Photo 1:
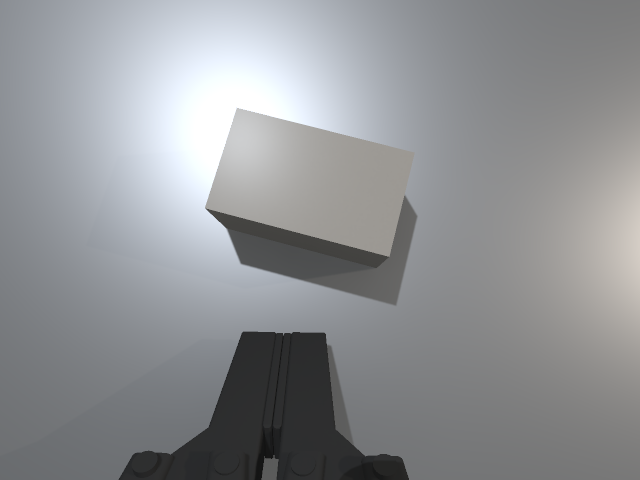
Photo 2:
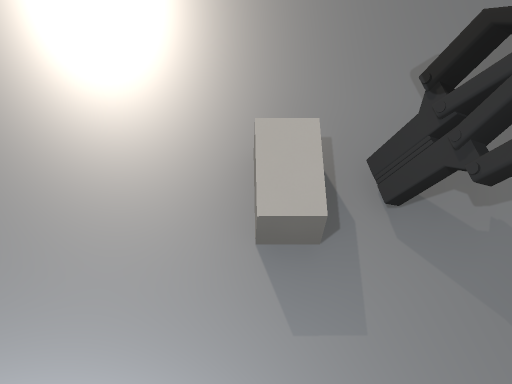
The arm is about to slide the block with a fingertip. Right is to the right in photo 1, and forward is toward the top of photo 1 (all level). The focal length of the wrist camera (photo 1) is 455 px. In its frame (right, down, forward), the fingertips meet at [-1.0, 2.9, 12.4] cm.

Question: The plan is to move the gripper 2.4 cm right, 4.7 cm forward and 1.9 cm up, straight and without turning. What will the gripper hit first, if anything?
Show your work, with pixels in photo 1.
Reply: Path of the gripper's tip: [284, 347] to [375, 157]
Height above the table: 0.6 cm to 2.5 cm
After 2.4 cm, a finger hits the block at [362, 255].
Answer: The block
